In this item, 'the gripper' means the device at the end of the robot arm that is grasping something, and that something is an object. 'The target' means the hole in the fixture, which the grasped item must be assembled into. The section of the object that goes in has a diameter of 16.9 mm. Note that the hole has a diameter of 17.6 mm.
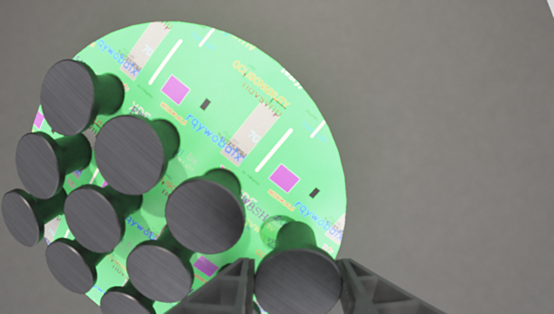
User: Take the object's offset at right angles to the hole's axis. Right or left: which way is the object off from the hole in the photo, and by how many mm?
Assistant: Right, 6.7 mm
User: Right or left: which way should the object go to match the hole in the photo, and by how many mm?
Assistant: Left, 6.7 mm
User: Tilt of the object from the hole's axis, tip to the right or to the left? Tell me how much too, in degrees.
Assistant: right, 2°
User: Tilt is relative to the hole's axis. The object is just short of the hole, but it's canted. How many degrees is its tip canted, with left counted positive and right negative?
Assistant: -2°
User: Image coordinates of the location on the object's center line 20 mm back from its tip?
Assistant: [296, 259]
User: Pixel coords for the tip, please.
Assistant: [295, 239]
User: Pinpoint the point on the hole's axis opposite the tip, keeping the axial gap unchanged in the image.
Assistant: [279, 238]
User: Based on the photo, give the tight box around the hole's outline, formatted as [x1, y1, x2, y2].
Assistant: [259, 216, 299, 251]
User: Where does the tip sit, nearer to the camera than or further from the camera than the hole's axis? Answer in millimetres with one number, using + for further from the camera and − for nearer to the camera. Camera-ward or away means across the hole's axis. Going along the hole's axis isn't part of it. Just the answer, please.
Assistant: 0.9
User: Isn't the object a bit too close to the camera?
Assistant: No
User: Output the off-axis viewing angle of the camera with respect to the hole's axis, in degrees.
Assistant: 28°
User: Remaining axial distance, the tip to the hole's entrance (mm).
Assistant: 3.9 mm
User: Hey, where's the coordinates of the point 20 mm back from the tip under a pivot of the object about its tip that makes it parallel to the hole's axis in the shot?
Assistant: [299, 265]
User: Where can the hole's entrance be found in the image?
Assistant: [279, 234]
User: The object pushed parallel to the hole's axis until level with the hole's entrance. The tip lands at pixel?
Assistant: [295, 234]
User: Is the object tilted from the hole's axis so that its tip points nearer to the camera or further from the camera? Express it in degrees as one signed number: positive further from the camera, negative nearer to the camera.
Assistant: 7
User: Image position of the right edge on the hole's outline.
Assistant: [299, 232]
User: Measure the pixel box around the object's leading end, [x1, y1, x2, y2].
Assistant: [276, 220, 315, 256]
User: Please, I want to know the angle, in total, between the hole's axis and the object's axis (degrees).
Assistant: 7°
